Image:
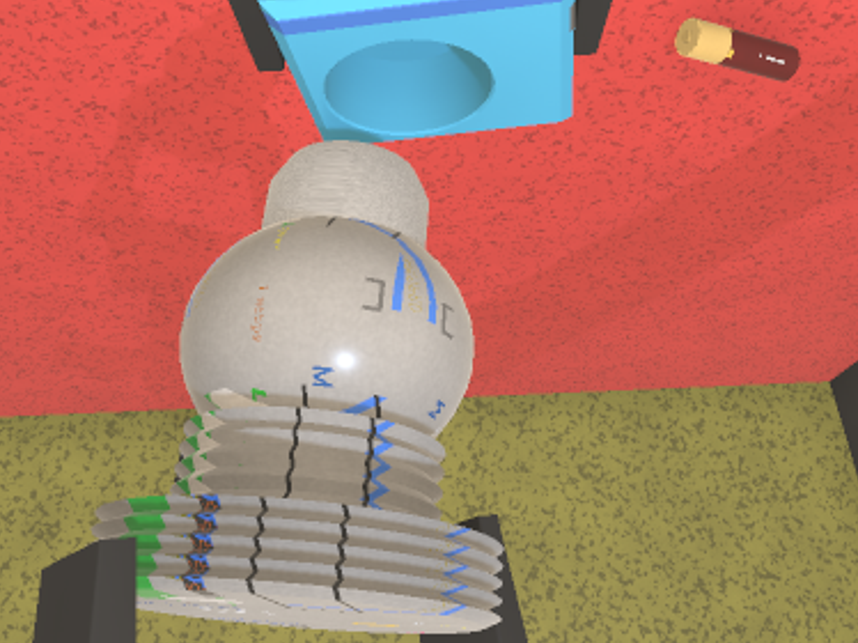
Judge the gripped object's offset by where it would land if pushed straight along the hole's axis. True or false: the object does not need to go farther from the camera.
True
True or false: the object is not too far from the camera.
False
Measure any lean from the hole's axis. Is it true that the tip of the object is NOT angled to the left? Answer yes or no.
yes
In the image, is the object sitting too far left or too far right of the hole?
Left
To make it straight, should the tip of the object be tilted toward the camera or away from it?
The tip should be tilted 2° toward the camera.
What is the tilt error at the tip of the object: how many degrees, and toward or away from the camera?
2° away from the camera
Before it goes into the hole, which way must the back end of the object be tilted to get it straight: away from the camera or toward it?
The back end must be tilted 2° away from the camera.
